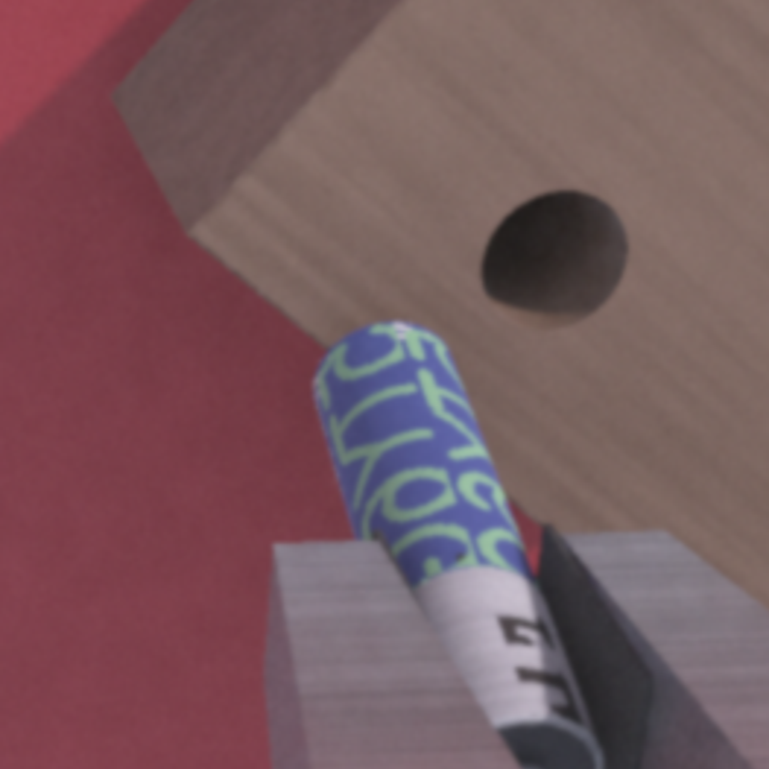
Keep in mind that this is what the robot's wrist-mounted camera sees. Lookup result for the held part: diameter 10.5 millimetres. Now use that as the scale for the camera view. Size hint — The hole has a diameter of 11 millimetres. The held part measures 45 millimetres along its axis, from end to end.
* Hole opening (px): (554, 261)
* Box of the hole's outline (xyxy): [481, 190, 628, 330]
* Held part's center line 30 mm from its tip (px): (467, 633)
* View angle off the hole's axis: 28°
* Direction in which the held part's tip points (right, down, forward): [0.01, -0.63, 0.78]
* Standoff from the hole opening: 1.1 mm
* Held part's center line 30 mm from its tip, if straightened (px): (502, 555)
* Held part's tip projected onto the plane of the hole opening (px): (378, 372)
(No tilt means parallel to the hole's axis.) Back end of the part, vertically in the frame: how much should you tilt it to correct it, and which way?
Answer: 12°, up
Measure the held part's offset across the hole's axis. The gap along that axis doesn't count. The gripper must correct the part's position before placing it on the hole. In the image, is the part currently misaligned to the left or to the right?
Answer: To the left
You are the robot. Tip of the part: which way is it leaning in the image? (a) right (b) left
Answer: a
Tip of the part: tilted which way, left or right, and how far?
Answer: 2° to the right
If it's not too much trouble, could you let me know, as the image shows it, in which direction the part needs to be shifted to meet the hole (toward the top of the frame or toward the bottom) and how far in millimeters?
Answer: Toward the top of the frame, 8.7 mm
